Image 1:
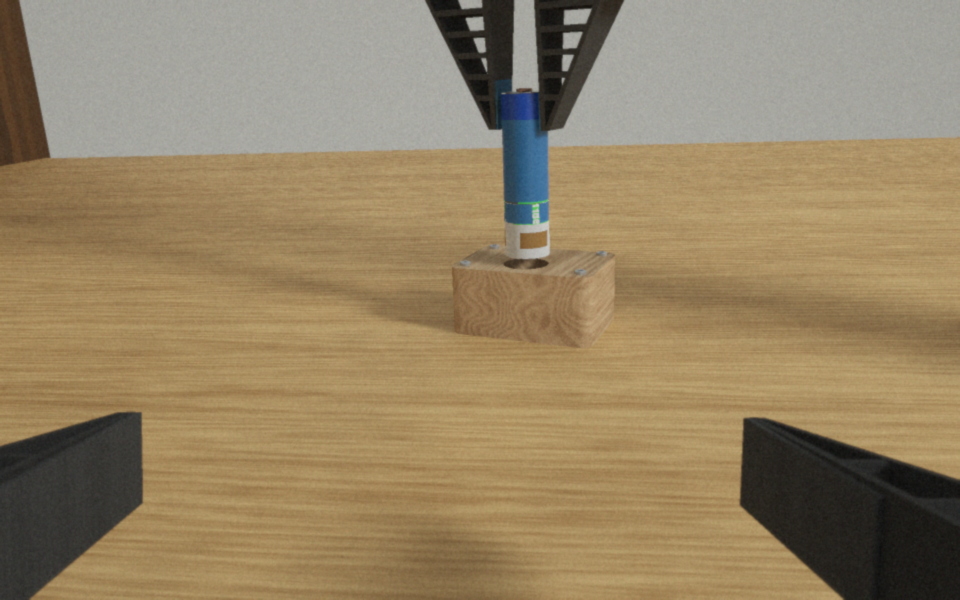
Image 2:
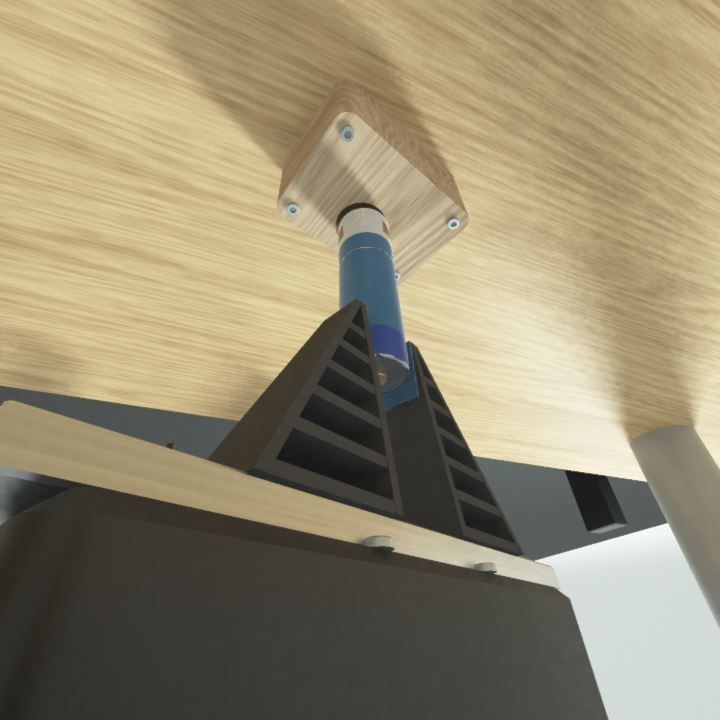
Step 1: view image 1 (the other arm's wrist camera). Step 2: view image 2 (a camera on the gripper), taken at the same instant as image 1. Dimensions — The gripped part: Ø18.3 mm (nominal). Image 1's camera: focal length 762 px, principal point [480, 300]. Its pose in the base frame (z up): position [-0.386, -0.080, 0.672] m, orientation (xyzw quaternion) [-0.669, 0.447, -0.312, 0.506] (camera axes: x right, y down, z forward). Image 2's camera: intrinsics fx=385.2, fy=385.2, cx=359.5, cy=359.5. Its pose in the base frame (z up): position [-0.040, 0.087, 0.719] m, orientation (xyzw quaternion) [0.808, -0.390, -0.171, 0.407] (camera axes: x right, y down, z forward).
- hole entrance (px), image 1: [526, 263]
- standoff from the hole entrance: 0.37 cm
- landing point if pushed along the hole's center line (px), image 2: [363, 224]
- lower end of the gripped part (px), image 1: [527, 254]
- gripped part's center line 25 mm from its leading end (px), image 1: [526, 194]
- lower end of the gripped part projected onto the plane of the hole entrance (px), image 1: [527, 263]
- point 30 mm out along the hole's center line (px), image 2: [364, 280]

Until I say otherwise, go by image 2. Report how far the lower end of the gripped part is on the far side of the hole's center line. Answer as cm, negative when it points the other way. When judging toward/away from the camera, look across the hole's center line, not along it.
-0.06
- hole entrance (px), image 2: [360, 226]
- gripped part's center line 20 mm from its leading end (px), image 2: [366, 265]
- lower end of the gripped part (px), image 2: [363, 230]
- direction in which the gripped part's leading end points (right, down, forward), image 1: [0.03, 0.96, 0.29]
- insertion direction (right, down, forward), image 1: [0.03, 0.96, 0.29]
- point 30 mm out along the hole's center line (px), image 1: [524, 191]

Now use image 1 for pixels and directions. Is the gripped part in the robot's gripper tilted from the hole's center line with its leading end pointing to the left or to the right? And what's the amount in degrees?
0°
